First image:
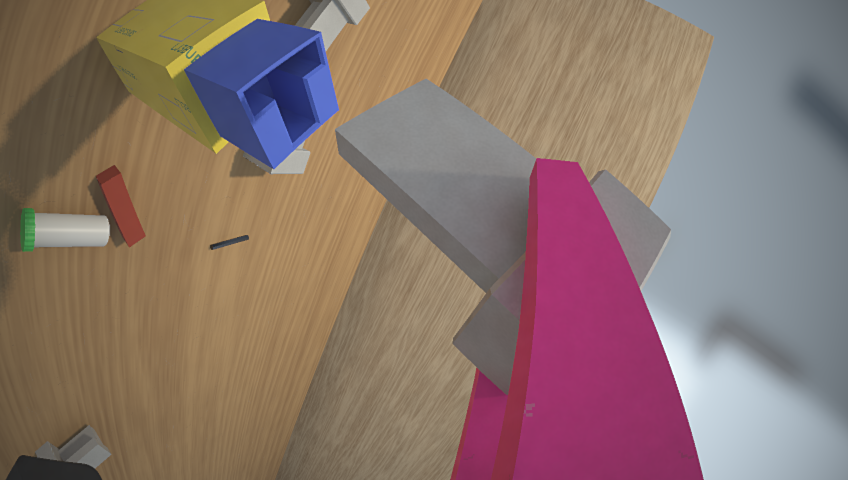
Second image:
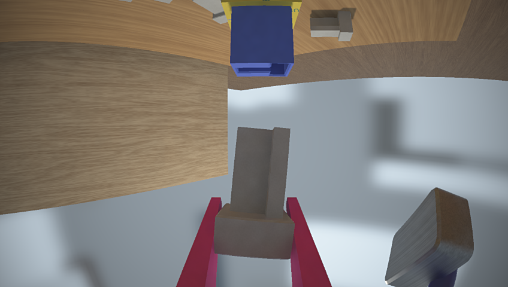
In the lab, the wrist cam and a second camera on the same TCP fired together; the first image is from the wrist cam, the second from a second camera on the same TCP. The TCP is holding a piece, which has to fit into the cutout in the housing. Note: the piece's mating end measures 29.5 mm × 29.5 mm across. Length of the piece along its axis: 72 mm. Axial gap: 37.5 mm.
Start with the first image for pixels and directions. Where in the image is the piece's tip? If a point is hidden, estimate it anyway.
(383, 140)

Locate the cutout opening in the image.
(295, 101)

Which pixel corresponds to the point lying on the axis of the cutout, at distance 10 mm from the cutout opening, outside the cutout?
(315, 110)

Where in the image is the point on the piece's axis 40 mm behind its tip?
(493, 236)

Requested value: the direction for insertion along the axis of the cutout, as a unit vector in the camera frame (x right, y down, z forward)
[-0.83, -0.48, 0.28]

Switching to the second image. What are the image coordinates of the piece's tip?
(262, 130)

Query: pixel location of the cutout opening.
(262, 70)

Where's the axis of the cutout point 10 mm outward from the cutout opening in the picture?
(262, 86)

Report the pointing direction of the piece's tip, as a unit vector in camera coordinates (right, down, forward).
[0.09, -0.99, 0.12]

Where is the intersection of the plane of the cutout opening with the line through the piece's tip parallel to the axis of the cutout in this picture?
(262, 70)

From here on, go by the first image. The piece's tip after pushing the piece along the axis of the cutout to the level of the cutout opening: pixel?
(294, 101)

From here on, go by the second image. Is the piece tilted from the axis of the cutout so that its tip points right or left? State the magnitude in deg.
Right, 5 degrees

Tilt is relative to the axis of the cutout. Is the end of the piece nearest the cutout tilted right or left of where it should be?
right

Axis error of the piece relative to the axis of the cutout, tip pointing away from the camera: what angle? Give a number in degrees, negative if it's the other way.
+12

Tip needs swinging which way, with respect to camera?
Toward the camera.

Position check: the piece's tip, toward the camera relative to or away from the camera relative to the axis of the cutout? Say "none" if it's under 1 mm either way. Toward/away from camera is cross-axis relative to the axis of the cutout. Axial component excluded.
none

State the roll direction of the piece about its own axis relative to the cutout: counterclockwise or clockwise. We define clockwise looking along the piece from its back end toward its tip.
Clockwise

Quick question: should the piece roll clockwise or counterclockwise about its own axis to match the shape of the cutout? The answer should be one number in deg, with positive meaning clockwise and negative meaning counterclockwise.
-2
